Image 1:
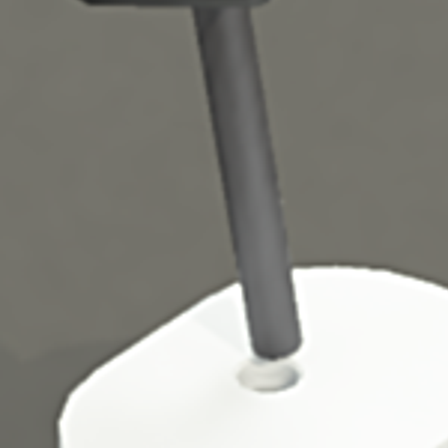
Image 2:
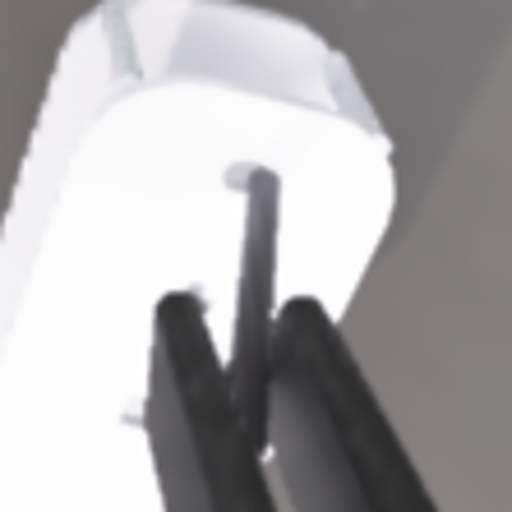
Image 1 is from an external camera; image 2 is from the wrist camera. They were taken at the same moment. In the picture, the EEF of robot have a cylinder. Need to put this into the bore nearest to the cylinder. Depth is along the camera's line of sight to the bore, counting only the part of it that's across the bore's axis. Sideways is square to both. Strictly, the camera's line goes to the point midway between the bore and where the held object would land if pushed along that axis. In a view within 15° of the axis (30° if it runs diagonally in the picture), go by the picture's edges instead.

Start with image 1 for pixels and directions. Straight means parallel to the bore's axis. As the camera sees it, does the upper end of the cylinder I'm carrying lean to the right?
No
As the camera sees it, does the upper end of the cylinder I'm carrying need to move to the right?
Yes
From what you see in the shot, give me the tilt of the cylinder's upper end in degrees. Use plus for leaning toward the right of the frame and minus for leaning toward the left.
-8°
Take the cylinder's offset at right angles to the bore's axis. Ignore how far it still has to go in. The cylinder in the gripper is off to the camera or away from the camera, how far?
Away from the camera, 2.9 mm.
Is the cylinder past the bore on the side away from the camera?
Yes
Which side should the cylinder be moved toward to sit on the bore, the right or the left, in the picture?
left
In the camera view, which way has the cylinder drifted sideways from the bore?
To the right
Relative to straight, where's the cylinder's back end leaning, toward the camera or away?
It's leaning toward the camera.
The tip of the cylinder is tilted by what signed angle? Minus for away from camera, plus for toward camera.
-11°
